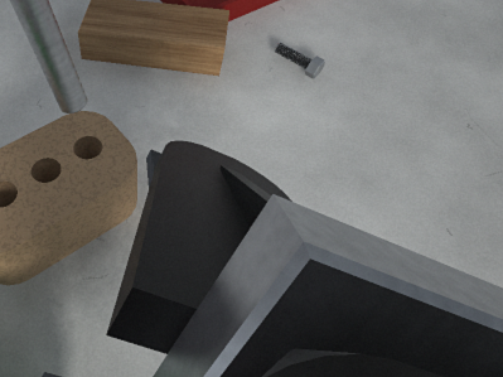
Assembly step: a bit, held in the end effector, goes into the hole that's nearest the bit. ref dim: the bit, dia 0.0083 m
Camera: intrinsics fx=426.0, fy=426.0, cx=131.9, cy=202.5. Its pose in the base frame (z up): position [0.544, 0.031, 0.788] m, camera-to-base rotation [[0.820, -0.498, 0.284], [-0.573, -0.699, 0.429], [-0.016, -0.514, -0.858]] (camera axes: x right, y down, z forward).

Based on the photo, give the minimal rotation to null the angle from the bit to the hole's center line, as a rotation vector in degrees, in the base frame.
[13, 6, 0]

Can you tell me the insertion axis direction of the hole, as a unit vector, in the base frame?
[0.00, 0.00, -1.00]

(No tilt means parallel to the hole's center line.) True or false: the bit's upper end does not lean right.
true

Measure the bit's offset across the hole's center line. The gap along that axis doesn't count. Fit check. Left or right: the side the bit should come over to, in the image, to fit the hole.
Right

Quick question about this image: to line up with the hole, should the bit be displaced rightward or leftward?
It should be displaced rightward.

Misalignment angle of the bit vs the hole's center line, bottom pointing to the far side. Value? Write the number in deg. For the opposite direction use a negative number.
-9

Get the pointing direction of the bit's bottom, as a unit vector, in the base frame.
[0.11, -0.22, -0.97]

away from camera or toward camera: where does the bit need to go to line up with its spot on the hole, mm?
away from camera, 1.2 mm

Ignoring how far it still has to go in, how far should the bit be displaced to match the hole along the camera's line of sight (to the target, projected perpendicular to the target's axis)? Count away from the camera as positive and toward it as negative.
+1.2 mm
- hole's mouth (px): (87, 147)
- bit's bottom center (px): (74, 105)
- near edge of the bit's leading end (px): (75, 112)
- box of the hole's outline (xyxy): [73, 136, 102, 159]
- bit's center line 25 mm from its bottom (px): (40, 26)
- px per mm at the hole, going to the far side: 2.4
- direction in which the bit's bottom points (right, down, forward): [0.23, 0.60, 0.77]
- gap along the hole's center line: 21.1 mm
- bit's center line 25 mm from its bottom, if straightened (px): (60, 31)
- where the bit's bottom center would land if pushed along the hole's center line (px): (83, 151)
